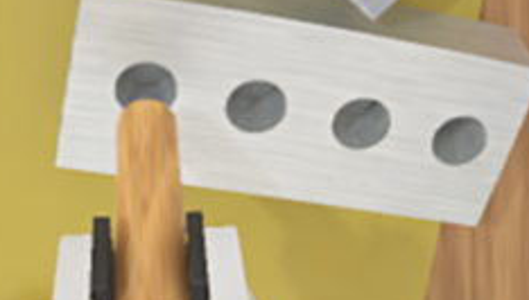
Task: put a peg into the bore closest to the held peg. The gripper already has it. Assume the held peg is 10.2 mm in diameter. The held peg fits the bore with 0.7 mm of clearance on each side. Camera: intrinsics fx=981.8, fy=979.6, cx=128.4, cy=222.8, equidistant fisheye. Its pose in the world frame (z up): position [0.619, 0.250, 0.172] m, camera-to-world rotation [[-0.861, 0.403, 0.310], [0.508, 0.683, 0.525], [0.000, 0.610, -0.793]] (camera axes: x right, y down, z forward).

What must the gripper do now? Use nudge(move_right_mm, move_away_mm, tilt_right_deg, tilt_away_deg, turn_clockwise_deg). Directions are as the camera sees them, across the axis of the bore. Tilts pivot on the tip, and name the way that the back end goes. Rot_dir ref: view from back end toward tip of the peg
nudge(0.0, 0.0, 0, 0, 0)
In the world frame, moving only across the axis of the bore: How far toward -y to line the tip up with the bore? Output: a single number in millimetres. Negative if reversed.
0.0
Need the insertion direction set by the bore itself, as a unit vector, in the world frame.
[0.00, 0.00, -1.00]
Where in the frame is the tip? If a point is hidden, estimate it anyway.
(146, 121)
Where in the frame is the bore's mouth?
(145, 90)
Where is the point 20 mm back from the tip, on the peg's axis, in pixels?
(148, 190)
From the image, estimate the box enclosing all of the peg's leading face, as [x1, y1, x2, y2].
[124, 102, 169, 140]
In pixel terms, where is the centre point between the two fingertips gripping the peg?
(150, 251)
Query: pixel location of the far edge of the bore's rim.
(146, 117)
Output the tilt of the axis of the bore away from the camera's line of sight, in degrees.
29.8
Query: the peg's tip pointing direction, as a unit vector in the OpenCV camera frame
[0.00, -0.61, 0.79]
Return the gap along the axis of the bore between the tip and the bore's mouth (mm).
10.8
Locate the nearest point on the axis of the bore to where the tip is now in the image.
(146, 121)
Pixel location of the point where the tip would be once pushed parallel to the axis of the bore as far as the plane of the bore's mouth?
(145, 90)
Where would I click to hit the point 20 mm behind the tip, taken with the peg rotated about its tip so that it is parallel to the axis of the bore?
(148, 190)
